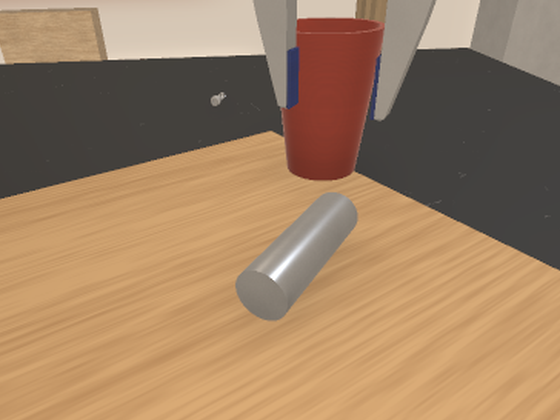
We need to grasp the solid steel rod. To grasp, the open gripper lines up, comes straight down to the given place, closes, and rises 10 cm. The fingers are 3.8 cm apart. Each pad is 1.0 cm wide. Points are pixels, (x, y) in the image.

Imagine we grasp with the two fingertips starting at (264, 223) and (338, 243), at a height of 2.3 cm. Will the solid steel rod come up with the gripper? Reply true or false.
false
